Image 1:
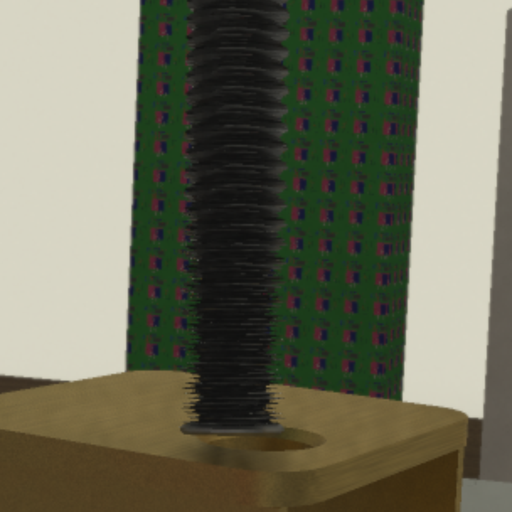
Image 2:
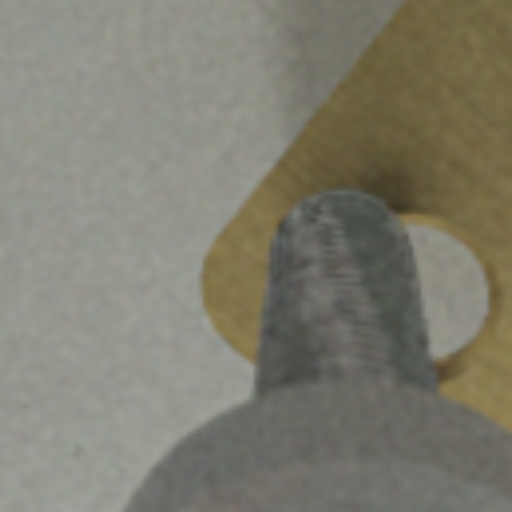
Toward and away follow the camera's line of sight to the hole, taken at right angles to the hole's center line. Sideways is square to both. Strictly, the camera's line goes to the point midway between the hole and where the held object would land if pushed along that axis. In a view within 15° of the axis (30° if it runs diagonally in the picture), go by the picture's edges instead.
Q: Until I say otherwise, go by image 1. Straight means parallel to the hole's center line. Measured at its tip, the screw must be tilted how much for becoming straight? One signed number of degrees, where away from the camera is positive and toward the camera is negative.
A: +9°
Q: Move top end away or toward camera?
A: toward
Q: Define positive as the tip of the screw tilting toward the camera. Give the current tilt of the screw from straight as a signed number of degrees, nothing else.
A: 9
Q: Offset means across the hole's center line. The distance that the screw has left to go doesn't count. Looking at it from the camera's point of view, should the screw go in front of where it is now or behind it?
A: behind
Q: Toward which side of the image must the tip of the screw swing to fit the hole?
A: Left
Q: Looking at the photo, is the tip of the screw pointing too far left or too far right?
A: It's pointing too far right.
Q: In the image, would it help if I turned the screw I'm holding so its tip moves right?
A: No
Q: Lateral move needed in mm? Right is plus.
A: 6 mm
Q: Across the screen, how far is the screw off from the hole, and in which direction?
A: 6 mm to the left
